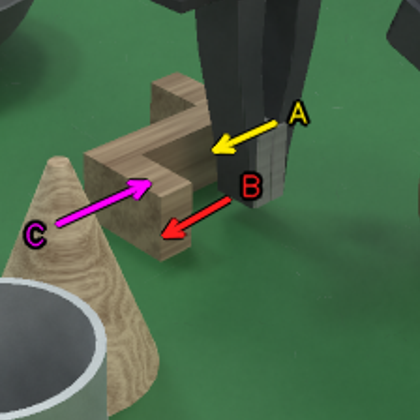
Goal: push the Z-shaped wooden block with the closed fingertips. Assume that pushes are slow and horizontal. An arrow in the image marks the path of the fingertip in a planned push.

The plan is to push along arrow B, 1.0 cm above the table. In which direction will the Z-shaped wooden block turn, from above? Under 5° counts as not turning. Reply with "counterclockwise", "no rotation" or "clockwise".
clockwise

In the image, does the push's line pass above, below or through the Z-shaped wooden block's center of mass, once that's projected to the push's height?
Below it

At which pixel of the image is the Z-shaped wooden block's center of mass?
(169, 159)

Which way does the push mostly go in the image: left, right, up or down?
left
